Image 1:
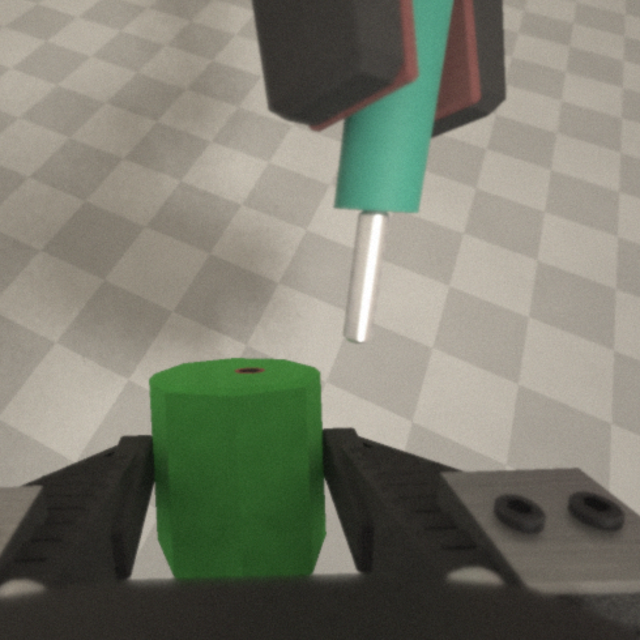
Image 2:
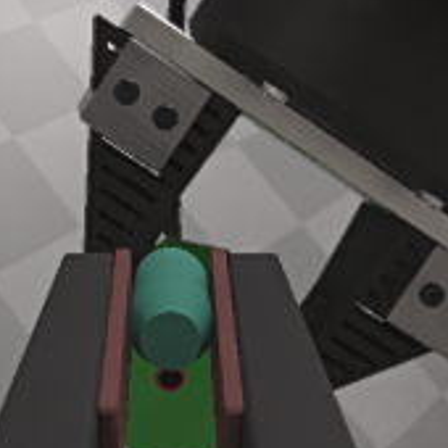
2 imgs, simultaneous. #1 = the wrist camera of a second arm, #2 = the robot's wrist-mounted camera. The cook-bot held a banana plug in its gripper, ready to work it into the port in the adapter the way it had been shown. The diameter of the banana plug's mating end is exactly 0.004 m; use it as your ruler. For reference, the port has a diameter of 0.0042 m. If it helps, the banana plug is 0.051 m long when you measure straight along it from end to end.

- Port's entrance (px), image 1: (249, 370)
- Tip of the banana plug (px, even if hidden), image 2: (170, 261)
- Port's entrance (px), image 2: (170, 378)
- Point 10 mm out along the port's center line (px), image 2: (169, 407)
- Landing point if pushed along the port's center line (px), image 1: (358, 394)
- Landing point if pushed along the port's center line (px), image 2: (171, 243)
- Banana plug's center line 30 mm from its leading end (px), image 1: (388, 112)
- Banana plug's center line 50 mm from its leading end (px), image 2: (170, 339)
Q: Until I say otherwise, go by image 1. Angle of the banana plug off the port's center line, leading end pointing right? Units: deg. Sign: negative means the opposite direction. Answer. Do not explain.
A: -8
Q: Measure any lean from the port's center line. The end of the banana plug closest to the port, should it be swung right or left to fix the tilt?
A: It should be swung right.
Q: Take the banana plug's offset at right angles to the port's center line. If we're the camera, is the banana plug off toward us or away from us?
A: toward us
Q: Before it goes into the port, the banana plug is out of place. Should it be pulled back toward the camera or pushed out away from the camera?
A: Pushed out
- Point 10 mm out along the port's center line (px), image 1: (247, 319)
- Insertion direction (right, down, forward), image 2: [0.02, -0.33, 0.94]
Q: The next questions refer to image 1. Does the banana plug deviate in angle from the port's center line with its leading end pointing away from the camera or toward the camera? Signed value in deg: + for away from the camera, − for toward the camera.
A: 10
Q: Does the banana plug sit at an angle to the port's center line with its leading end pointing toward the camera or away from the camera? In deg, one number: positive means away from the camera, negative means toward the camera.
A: 10
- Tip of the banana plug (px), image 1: (356, 340)
